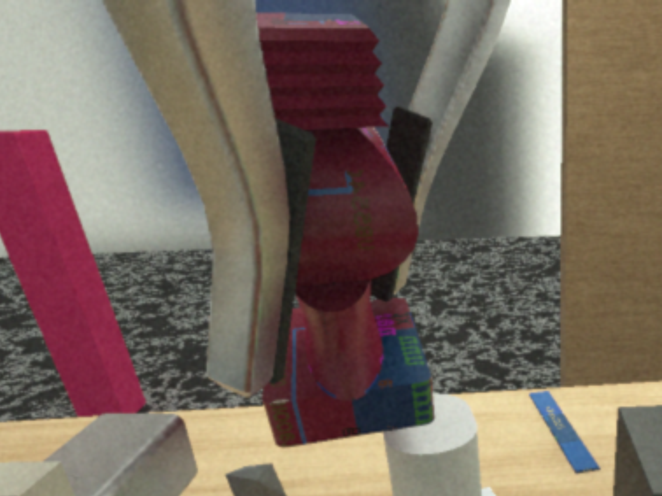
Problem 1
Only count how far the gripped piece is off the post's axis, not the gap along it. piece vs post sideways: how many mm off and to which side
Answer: 12.5 mm, left
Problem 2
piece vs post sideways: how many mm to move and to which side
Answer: 12.5 mm, right
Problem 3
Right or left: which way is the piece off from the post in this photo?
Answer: It's off to the left.
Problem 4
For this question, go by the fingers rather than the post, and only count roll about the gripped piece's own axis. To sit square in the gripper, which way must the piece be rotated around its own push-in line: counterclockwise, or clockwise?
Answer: It must be rotated clockwise, by 30 degrees.
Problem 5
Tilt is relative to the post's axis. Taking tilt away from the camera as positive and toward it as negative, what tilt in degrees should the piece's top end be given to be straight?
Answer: +8°
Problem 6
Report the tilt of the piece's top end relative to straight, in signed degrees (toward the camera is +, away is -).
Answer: +8°
